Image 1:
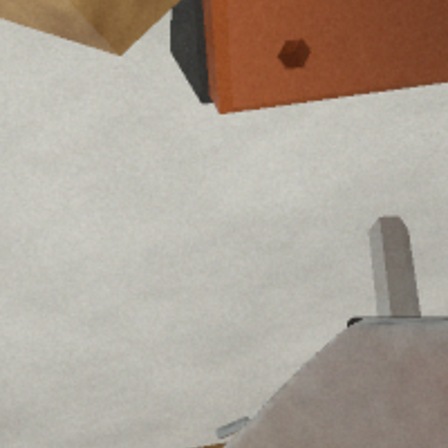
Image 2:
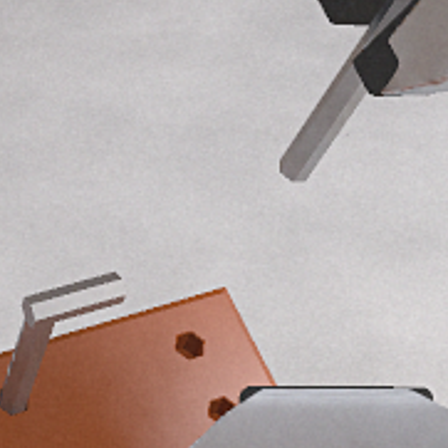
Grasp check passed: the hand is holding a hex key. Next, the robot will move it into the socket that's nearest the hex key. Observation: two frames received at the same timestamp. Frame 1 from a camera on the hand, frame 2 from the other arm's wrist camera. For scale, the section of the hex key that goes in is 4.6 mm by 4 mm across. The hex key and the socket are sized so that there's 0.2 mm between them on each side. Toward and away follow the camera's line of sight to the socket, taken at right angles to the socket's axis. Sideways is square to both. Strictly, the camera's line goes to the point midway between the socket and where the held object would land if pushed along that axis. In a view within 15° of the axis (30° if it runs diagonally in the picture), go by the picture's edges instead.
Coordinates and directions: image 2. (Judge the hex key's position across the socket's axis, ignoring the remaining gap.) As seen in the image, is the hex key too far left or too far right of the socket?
Too far right
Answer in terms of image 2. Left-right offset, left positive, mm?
-1.7 mm
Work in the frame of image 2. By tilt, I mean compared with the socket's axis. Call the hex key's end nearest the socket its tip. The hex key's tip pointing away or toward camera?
toward
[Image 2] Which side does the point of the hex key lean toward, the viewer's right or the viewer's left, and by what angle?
The viewer's left, 6°
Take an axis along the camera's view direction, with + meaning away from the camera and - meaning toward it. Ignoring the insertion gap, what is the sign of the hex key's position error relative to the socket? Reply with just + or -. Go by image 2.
+
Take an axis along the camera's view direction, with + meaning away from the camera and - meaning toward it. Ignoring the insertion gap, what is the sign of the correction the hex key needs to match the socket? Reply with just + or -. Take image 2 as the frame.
-
